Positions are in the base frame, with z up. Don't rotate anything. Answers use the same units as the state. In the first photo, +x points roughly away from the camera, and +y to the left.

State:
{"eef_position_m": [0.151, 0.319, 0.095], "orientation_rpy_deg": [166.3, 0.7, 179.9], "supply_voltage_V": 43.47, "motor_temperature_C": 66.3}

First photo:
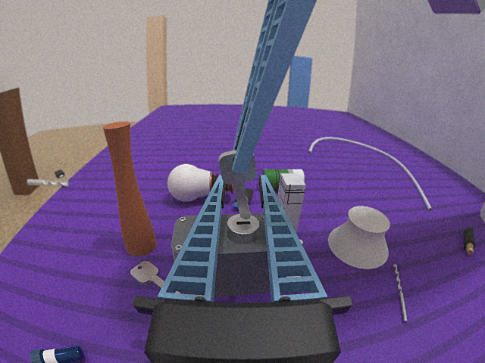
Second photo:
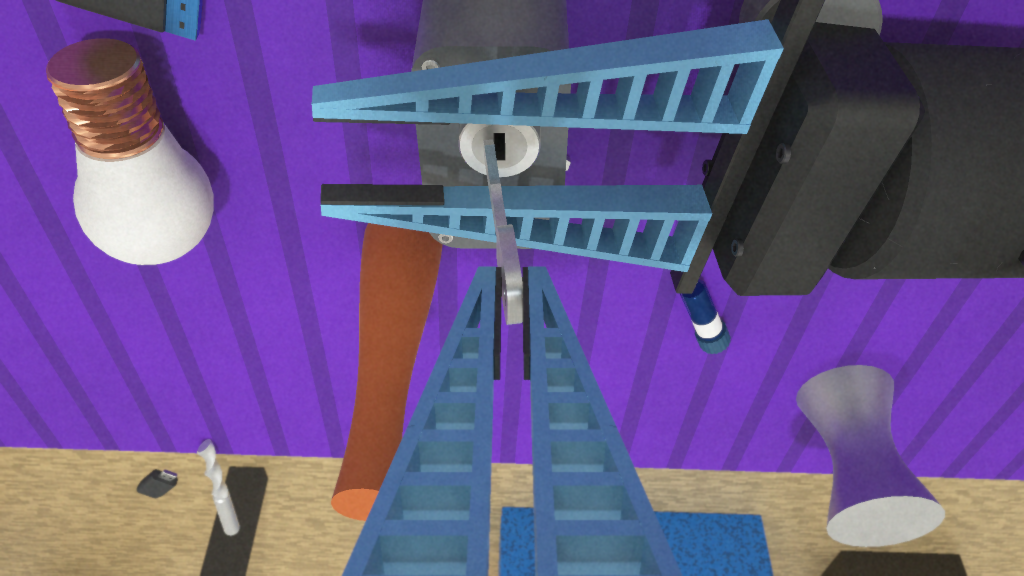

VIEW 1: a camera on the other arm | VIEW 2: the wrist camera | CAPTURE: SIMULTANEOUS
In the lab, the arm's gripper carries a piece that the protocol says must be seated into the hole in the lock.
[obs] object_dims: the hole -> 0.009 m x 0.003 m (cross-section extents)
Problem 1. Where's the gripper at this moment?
[0.151, 0.319, 0.095]
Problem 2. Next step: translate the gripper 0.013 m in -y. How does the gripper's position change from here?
[0.000, -0.013, 0.000]
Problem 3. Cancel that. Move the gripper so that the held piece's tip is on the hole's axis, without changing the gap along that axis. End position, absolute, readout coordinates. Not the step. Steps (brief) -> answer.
Now at [0.151, 0.319, 0.095]
Move by [-0.003, 0.003, 0.000]
x: 0.151 - 0.003 = 0.148
y: 0.319 + 0.003 = 0.322
z: 0.095 + 0.000 = 0.095
Answer: [0.148, 0.322, 0.095]
